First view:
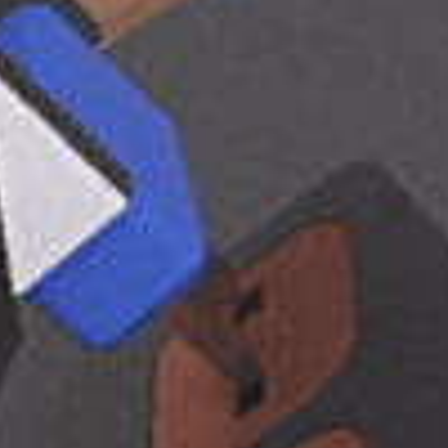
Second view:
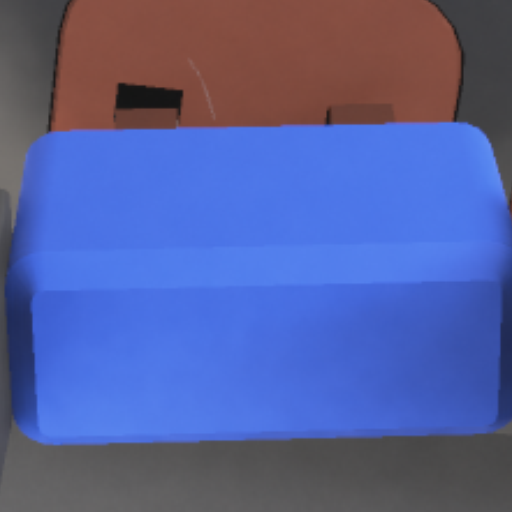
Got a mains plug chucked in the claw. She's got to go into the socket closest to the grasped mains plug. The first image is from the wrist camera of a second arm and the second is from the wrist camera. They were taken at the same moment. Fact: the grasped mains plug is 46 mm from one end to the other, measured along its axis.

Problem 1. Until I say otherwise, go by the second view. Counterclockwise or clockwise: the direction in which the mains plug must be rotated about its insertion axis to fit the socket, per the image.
clockwise
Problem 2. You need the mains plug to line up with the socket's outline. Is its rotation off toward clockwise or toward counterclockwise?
It's off toward counterclockwise.
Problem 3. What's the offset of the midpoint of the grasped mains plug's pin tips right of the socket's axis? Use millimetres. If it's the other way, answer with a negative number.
0.1
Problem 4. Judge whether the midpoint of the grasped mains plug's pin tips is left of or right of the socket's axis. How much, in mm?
Right, 0.1 mm
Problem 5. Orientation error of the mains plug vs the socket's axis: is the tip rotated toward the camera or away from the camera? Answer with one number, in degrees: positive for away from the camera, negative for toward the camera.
-1
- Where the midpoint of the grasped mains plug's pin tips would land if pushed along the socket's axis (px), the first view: (255,345)
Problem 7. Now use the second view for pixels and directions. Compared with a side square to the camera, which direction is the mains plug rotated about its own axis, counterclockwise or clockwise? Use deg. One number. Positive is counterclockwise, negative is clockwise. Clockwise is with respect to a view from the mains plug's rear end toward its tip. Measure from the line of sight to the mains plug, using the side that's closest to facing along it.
-2
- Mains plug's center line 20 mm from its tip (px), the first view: (133,233)
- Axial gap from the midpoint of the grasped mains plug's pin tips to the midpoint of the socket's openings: 2.9 mm
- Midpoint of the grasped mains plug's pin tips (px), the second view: (254,121)
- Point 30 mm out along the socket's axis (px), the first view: (90,197)
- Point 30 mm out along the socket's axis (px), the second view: (253,255)
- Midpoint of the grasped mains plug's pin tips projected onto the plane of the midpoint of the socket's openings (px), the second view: (254,109)
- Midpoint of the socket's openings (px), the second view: (252,118)
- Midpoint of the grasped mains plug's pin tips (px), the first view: (240,330)
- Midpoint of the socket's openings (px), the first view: (249,349)
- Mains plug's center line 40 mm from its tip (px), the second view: (265,324)
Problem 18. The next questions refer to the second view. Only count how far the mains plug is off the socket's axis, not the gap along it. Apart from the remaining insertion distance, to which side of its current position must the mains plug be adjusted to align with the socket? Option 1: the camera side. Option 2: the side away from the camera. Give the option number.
2
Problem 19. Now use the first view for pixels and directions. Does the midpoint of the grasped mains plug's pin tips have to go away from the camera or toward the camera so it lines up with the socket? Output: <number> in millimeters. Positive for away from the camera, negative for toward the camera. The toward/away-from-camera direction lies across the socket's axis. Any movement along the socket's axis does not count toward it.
0.4
